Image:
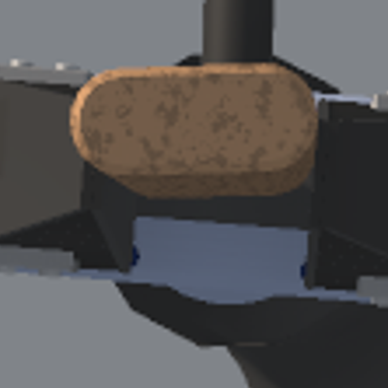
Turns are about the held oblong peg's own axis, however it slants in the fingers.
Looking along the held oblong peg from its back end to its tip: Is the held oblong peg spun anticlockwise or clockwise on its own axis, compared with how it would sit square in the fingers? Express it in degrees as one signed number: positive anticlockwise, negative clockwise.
-6.3
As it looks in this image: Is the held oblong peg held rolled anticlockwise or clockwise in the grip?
anticlockwise
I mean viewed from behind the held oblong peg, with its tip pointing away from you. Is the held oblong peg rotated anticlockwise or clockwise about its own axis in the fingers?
clockwise
